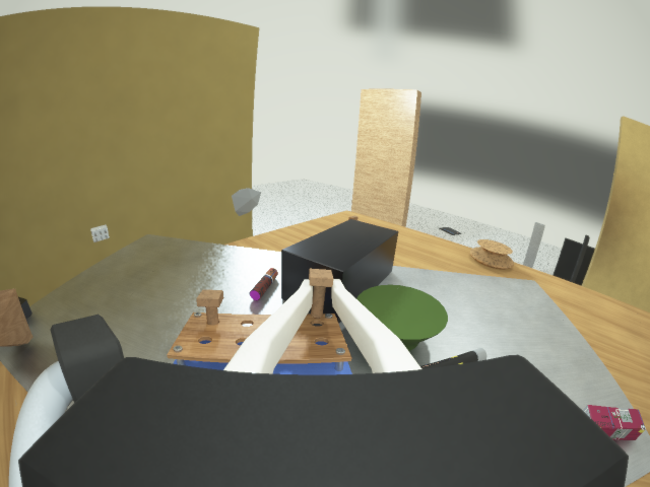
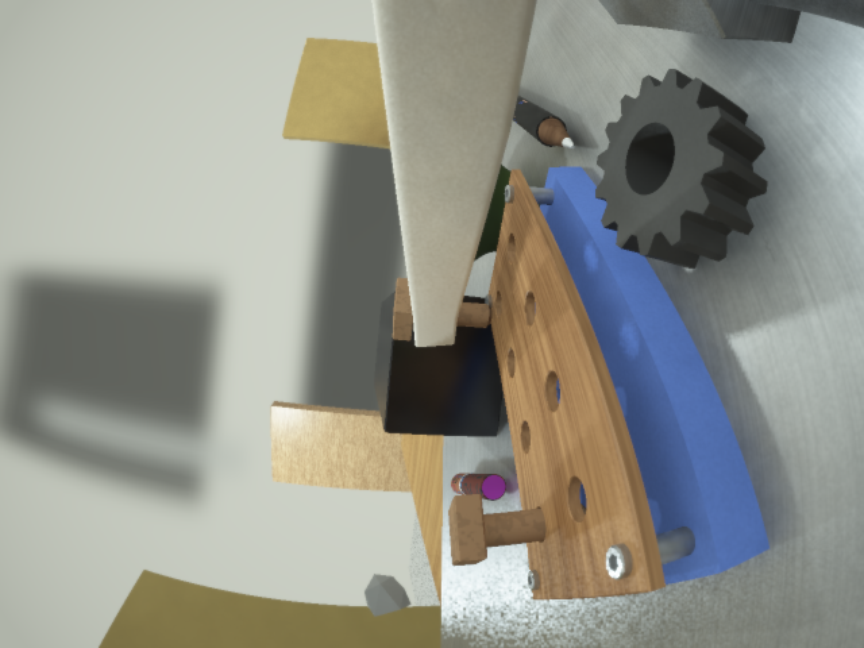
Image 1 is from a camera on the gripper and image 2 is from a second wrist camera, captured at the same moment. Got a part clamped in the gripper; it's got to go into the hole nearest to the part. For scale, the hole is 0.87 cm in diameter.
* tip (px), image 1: (316, 316)
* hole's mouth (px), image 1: (317, 322)
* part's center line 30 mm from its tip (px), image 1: (320, 277)
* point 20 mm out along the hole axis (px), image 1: (318, 296)
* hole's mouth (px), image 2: (498, 304)
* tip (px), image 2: (490, 316)
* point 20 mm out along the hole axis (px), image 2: (438, 305)
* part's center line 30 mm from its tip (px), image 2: (402, 309)
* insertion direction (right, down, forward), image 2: [1.00, -0.01, 0.06]
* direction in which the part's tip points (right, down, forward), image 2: [0.99, 0.08, 0.07]
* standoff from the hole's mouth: 1.9 mm
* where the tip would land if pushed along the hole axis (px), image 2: (495, 316)
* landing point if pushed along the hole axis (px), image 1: (316, 318)
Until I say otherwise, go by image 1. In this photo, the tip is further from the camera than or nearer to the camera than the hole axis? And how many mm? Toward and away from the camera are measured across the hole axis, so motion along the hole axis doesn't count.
further, 6.0 mm
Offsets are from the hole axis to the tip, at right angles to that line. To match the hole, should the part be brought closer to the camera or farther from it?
Closer
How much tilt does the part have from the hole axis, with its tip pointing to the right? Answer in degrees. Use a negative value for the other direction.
-4
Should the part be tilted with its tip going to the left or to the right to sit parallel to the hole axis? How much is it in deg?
right, 4 degrees
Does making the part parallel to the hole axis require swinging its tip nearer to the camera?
yes
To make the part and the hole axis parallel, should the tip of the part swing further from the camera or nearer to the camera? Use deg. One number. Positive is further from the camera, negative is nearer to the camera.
-4
